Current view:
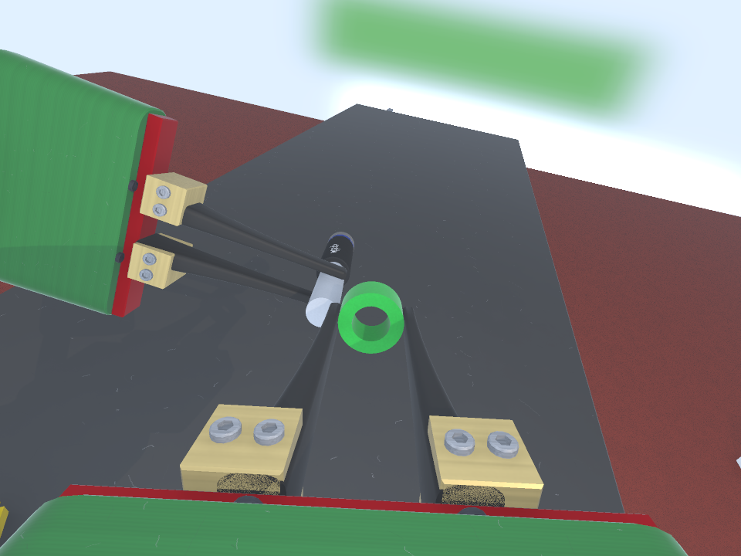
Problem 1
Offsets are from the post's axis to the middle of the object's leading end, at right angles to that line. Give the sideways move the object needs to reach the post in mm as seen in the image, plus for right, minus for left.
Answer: -20.3 mm

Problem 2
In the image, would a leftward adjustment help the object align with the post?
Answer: Yes

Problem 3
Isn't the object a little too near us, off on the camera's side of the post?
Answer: Yes

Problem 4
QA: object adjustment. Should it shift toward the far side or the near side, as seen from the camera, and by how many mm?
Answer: Far side, 4.8 mm

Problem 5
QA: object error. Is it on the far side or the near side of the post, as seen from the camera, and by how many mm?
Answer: Near side, 4.8 mm
